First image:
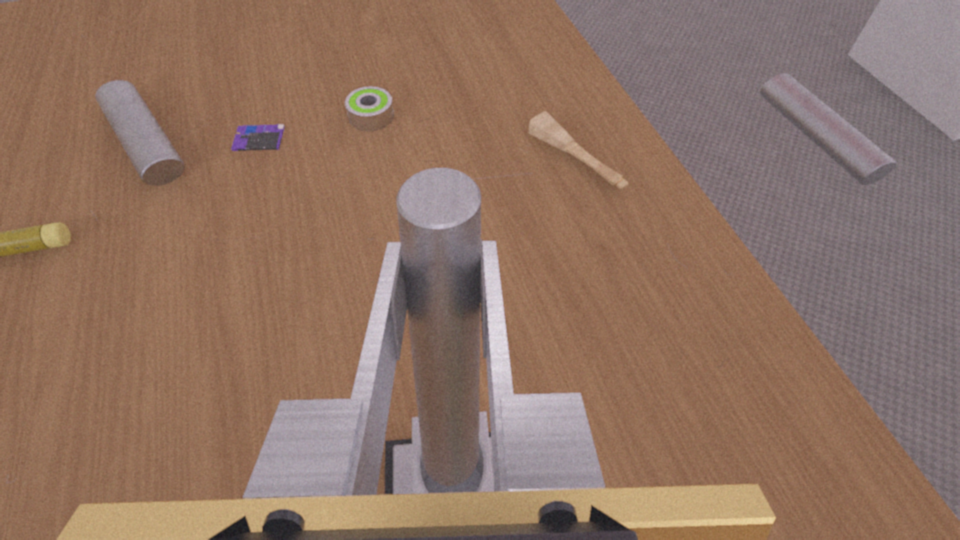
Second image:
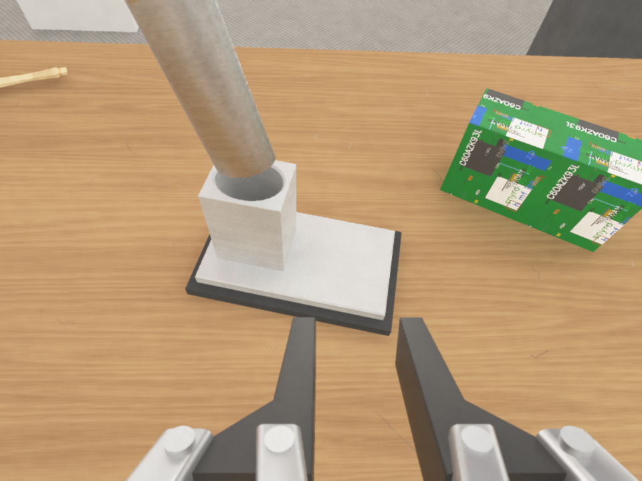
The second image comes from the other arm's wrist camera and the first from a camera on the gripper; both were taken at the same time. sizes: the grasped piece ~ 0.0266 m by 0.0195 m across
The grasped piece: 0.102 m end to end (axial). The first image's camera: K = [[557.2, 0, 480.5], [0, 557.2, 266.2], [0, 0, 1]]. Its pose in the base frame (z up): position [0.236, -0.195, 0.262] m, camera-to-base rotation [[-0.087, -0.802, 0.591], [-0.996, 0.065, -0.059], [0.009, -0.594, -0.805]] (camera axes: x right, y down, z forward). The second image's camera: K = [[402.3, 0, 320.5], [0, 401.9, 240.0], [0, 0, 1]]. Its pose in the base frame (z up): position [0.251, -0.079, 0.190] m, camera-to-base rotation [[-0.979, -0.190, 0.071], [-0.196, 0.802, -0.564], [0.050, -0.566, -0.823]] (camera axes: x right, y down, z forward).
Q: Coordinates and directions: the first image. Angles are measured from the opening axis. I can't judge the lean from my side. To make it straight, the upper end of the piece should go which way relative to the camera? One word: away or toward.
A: toward
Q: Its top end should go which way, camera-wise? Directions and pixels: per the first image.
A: Toward the camera.
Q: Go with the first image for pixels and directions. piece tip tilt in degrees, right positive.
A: -2
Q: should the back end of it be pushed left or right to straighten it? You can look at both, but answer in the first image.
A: left
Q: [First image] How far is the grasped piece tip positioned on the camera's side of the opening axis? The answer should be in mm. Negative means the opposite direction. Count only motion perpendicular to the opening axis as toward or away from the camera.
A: -0.5
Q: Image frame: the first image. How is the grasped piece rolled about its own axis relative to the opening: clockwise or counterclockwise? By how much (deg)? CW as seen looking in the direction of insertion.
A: Clockwise, 3°
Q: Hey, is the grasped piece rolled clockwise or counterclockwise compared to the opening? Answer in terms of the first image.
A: Clockwise
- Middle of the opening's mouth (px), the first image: (451, 461)
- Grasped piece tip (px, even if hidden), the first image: (450, 451)
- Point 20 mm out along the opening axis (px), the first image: (449, 442)
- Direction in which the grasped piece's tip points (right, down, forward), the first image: [-0.01, 0.79, 0.62]
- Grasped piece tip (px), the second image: (245, 162)
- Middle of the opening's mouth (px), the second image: (249, 178)
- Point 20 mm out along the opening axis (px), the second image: (244, 143)
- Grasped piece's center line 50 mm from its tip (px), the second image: (189, 41)
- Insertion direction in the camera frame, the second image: [-0.05, 0.57, 0.82]
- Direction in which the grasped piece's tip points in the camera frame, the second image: [0.21, 0.61, 0.76]
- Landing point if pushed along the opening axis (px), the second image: (247, 178)
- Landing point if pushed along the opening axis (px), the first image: (451, 459)
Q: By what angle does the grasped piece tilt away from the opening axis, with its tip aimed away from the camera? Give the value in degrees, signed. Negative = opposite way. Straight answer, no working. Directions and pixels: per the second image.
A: -7
